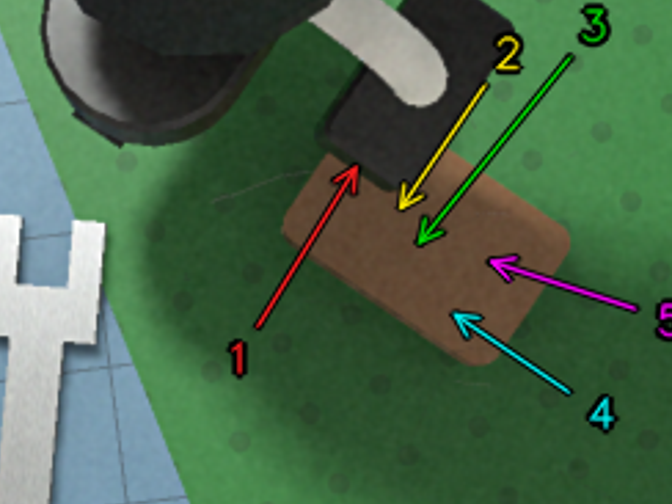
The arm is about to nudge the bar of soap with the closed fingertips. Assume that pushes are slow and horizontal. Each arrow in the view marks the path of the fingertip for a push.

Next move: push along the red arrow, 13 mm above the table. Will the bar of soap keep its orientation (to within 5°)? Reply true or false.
false
